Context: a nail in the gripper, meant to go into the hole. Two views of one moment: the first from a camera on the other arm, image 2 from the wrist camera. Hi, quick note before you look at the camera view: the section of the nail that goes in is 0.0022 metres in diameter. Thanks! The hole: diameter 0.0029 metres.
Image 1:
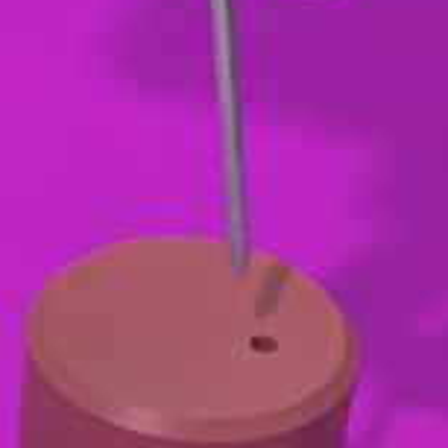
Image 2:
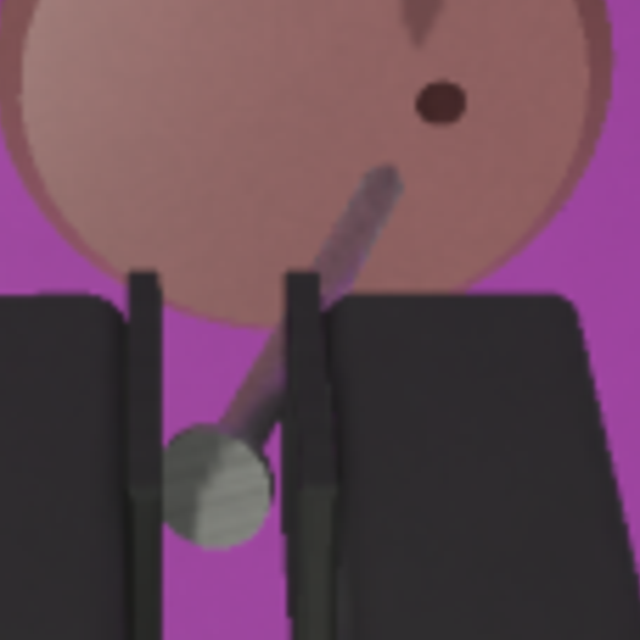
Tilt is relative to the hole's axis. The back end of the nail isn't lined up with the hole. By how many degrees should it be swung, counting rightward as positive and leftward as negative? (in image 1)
+11°
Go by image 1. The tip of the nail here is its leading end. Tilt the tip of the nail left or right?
Left
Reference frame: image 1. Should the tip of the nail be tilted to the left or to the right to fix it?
The tip should be tilted to the left.
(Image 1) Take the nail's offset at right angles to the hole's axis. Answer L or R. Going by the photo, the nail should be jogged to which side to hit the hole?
R
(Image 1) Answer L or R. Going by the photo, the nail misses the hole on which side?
L
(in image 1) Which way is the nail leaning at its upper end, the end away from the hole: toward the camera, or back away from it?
Back away from it
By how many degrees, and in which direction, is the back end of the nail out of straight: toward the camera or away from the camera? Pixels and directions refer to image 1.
18°, away from the camera
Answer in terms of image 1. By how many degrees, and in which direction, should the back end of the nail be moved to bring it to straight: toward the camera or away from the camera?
18°, toward the camera
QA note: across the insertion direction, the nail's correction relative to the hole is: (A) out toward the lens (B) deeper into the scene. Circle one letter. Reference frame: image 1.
A
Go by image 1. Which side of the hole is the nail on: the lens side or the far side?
the far side
